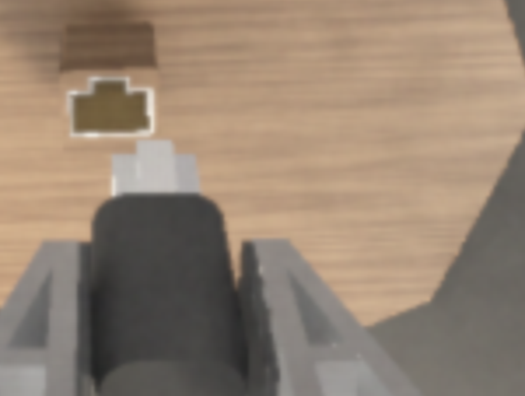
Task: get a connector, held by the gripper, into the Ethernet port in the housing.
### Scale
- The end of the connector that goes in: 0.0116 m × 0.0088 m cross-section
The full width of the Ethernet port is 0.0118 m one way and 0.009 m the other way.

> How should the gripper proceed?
Roll the connector 2° counterclockwise, as seen from its rear end. Shift the connector 5.7 mm left and 2.5 mm towards the camera. Then push it straight in.

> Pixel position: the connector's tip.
(153, 173)

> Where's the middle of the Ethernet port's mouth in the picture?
(110, 112)

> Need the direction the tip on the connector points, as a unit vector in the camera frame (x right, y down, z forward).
[0.00, -0.34, 0.94]

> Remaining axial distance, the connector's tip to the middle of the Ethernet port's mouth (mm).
15.3 mm

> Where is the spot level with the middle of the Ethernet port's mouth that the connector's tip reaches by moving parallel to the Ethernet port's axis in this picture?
(148, 125)

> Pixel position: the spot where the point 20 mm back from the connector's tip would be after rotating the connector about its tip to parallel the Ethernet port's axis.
(159, 248)
